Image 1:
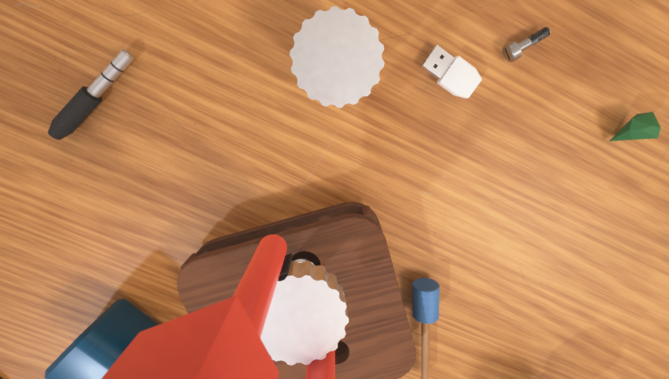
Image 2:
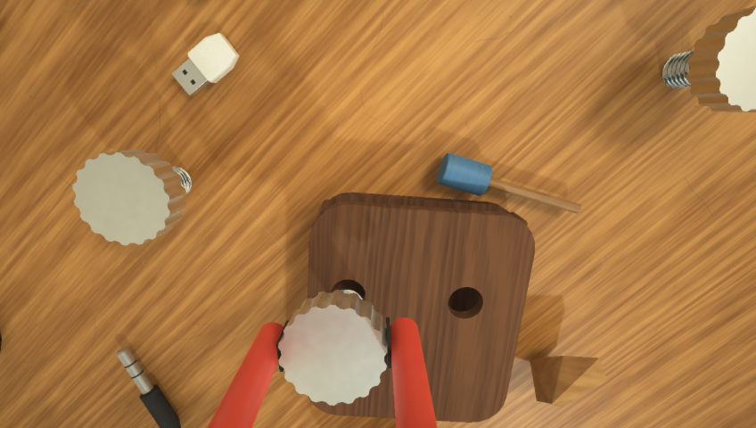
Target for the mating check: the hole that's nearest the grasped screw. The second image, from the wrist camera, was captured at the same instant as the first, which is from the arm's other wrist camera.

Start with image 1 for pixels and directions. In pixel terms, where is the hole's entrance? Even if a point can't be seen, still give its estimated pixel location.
(304, 265)

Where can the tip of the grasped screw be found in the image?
(301, 272)

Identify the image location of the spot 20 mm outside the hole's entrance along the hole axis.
(301, 286)

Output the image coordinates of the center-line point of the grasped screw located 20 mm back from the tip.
(300, 292)

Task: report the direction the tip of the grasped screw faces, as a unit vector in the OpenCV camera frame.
[-0.07, -0.20, 0.98]

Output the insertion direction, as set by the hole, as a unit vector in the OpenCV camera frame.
[-0.01, -0.26, 0.96]

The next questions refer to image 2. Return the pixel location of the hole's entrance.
(348, 295)

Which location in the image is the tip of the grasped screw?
(346, 304)

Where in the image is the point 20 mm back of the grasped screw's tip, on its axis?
(341, 325)

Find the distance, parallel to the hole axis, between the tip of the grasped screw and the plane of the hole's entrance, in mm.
6.5 mm

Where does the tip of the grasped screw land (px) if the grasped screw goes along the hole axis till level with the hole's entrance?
(347, 297)

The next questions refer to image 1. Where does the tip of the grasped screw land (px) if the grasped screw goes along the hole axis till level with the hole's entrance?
(302, 266)

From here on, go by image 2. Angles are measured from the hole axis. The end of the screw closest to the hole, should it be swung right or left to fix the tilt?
It should be swung left.

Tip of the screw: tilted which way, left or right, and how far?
3° to the right

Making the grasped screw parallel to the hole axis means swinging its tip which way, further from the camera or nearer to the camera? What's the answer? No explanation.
Nearer

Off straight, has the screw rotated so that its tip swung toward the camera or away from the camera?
Away from the camera

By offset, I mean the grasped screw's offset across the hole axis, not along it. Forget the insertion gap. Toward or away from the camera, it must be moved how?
Toward the camera

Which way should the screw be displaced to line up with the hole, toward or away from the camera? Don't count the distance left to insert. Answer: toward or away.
toward
